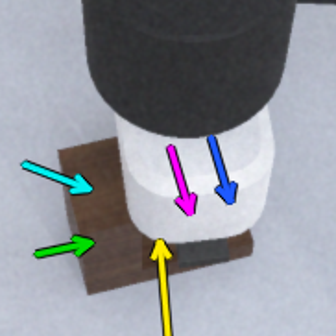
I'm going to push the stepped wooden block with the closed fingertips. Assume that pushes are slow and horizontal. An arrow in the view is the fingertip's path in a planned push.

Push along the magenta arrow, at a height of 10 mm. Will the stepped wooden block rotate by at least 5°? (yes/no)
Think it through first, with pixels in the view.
The push goes from (170, 147) to (190, 212).
In the view, it goes mostly down.
The center of mass is at (128, 220). Projected to the push's height, it's at (129, 234).
The push's line passes right of the center of mass.
Pushing down, right of the center of mass, turns it clockwise.
Answer: yes
